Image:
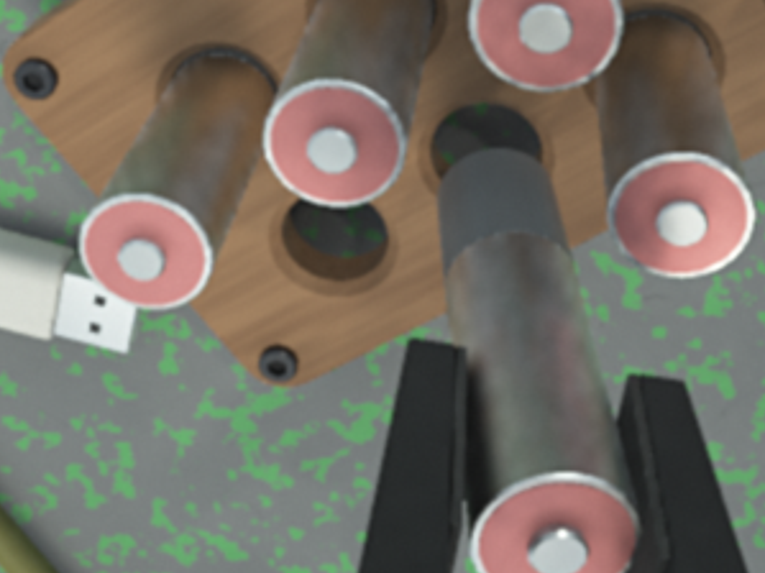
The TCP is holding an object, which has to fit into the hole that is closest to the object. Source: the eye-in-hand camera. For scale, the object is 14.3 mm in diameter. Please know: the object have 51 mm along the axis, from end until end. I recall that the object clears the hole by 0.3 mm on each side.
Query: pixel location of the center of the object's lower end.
[495, 198]

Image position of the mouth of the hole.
[485, 159]

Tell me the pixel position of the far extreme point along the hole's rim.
[482, 207]

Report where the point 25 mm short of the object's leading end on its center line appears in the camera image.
[520, 337]

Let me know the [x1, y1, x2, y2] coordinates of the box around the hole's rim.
[428, 108, 542, 207]

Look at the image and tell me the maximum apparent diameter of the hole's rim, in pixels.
114

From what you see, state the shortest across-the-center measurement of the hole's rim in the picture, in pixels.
99

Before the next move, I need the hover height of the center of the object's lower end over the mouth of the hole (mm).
11

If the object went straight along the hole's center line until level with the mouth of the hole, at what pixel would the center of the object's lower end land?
[498, 150]

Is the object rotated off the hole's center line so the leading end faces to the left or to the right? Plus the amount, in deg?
8 degrees left

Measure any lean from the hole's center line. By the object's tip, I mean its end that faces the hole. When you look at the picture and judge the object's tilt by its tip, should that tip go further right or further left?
The tip should go further right.

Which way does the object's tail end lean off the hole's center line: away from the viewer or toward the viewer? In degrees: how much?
1 degree away

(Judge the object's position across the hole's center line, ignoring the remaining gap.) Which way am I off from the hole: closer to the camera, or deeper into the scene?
Closer to the camera.
